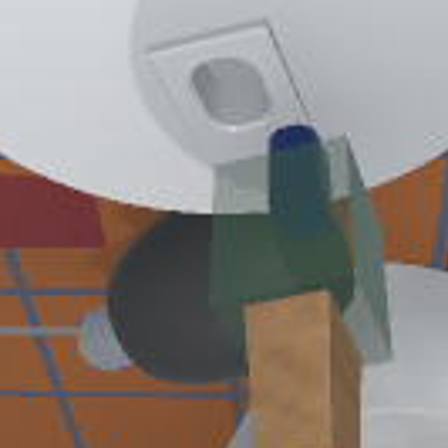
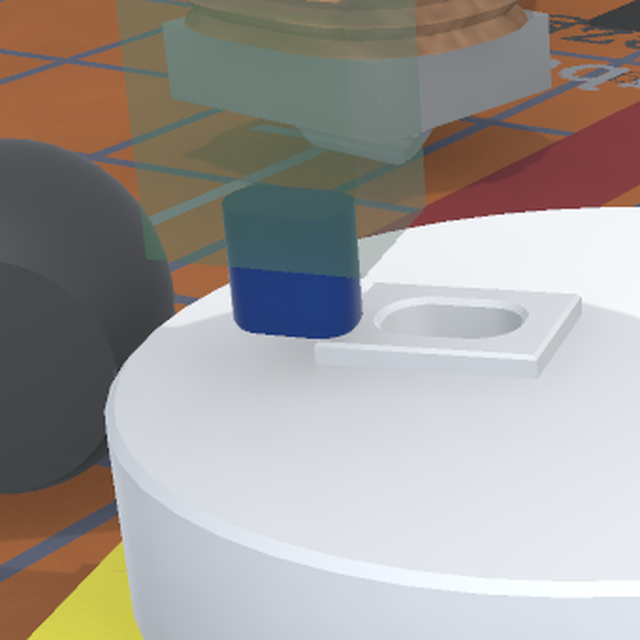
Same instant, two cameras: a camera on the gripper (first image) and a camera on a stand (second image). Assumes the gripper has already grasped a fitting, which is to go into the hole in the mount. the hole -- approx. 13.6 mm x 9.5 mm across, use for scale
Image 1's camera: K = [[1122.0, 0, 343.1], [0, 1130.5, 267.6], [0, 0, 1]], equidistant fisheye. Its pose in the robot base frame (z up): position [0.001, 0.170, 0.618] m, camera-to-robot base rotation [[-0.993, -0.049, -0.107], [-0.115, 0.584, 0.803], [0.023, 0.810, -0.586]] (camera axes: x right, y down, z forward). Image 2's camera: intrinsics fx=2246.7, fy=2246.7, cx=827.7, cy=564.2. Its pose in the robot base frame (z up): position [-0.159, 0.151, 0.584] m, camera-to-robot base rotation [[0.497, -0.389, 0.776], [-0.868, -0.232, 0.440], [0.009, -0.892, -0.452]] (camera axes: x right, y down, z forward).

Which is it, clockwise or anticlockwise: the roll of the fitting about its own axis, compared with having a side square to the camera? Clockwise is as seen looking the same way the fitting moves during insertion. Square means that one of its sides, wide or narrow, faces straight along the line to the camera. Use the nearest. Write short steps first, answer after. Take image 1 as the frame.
Across its tip, its midline runs from [275, 157] to [323, 146]
Square to the camera, that would run from [274, 152] to [323, 151]
So it's rolled about 16° anticlockwise
Answer: anticlockwise
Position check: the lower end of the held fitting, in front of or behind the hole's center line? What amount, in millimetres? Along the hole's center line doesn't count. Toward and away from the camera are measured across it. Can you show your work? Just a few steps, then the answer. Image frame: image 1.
Image 1: tip at [299, 151], hole at [231, 95]
Image 2: tip at [298, 321], hole at [451, 317]
Let g be the gap along the axis, d the offset away from image 1's camera, and s the offset to the right in image 1
s ≈ 10.1 mm
In image 1 it looks 7.7 mm out along the axis: 0.71 g + 0.7 d - 0.03 s = 7.7
In image 2 it looks -14.4 mm across the axis (right is positive): -0.8 d - 0.61 s = -14.4
Solving: g = 1.1 mm, d = 10.3 mm
Answer: behind, 10.3 mm
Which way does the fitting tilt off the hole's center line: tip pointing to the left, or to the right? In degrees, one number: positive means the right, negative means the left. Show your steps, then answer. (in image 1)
Tip at [299, 151]
30 mm back along its center line: [304, 317]
If it were straight, that would be at [298, 322]
The difference has a component of 5.0 px to the right
At about 7.55 px/mm, that's 5.0 / 7.55 = 0.7 mm
Its back end leans asin(0.7 / 30) = 1° that way, so its tip points to the left
Answer: -1
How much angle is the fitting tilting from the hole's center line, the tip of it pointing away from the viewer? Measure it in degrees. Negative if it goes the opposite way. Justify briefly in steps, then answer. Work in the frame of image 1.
If it were straight, the fitting would be seen about 48° from end-on
It's seen about 46° from end-on
Its back end leans 48 - 46 = 2° toward the viewer, so its tip points away from the viewer
Answer: +2
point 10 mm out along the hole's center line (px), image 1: [228, 148]
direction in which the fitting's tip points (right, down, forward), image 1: [-0.05, -0.79, 0.62]
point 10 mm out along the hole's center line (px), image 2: [444, 218]
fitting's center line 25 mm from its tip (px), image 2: [276, 64]
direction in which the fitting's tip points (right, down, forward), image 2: [-0.03, 0.87, 0.49]
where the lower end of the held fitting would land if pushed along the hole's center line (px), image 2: [299, 331]
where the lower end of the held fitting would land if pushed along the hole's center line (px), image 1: [299, 146]
